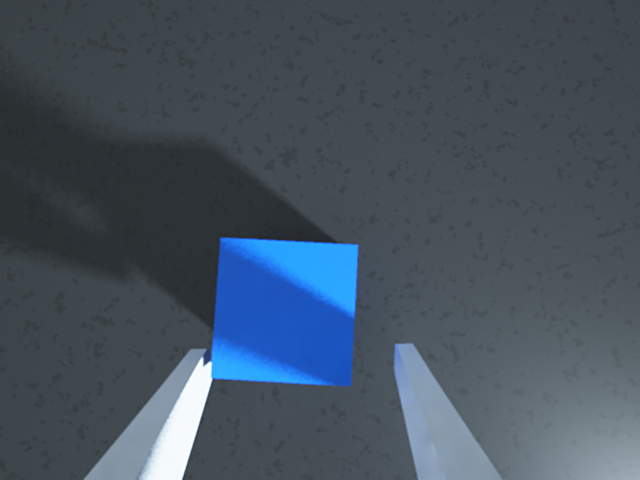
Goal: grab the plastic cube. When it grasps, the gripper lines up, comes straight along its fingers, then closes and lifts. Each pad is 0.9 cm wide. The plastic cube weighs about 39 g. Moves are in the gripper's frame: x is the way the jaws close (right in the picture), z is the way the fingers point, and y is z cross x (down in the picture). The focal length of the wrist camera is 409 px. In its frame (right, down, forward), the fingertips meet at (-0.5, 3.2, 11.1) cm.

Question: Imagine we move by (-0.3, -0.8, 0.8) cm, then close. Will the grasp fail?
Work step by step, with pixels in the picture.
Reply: Open fingertips: (202, 319) and (378, 314)
Their height above the table: 2.2 cm
Way in: clear.
The fingers overlap it by 1.7 cm from their tips.
Width at the pads: 3.5 cm
Once gripped, the pads press on it head-on.
Weight: about 39 g
Center of mass: (290, 305)
The pads can hold that.
Answer: No
